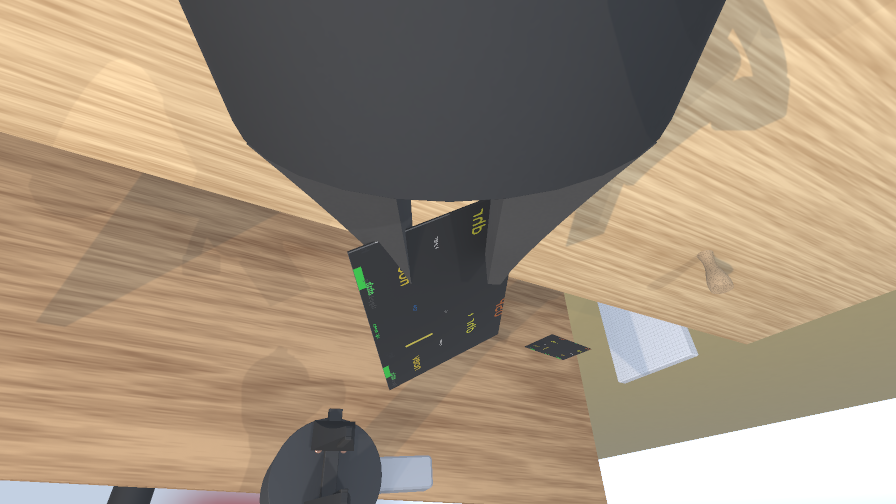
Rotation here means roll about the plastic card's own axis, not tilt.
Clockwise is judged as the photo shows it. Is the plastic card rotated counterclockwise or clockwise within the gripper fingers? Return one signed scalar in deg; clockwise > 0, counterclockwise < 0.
-29.3
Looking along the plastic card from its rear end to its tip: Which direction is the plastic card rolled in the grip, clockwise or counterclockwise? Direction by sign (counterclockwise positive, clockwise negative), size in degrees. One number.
29.3
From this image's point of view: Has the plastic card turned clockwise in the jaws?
No
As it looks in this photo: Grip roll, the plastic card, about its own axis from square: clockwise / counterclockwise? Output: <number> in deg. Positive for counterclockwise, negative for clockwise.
29.3
